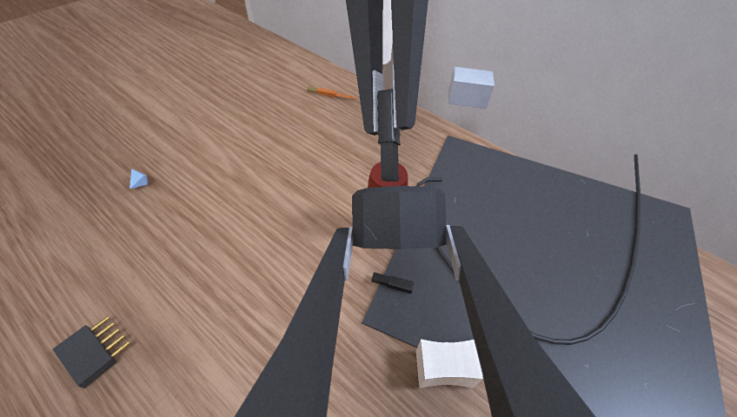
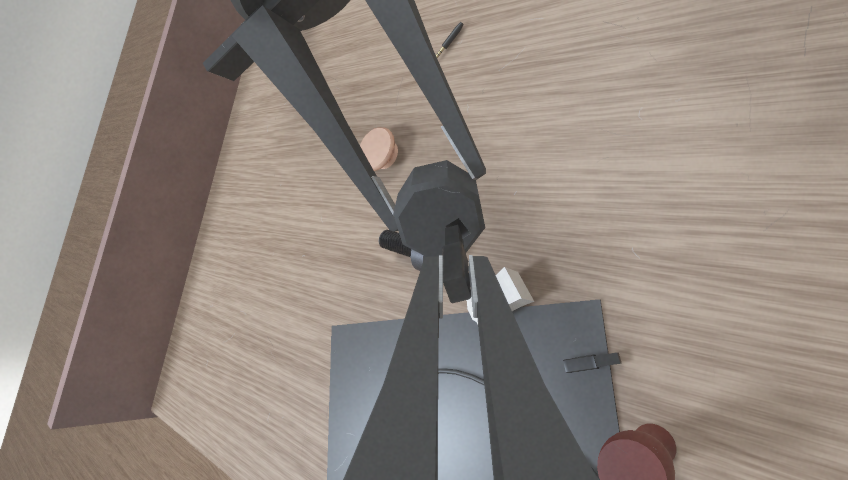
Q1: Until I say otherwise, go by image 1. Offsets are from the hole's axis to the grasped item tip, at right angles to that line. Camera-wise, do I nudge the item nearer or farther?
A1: farther
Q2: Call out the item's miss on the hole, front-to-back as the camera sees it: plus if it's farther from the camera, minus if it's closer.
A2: -1.3 mm
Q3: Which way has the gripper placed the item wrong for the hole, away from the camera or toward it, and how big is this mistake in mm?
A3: Toward the camera, 1.3 mm.
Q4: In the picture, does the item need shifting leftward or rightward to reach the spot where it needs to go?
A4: It needs shifting leftward.
